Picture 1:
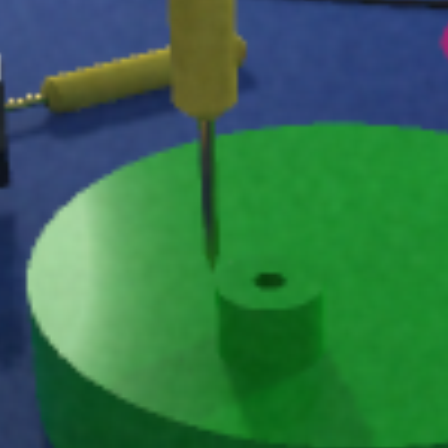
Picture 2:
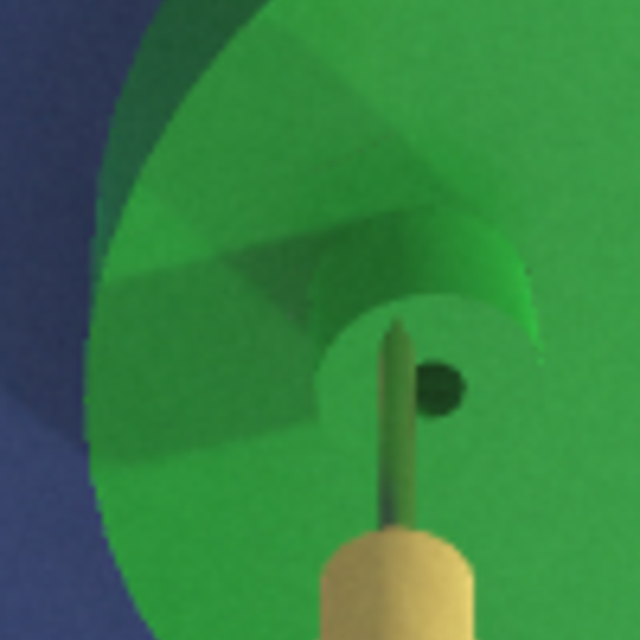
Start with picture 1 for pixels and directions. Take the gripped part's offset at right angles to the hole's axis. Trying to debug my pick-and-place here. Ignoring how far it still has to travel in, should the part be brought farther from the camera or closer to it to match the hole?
Farther
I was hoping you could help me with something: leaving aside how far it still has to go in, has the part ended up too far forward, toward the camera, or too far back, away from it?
forward
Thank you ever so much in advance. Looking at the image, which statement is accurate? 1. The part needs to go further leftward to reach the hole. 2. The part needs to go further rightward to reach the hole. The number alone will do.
2
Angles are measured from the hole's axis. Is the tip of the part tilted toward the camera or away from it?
away
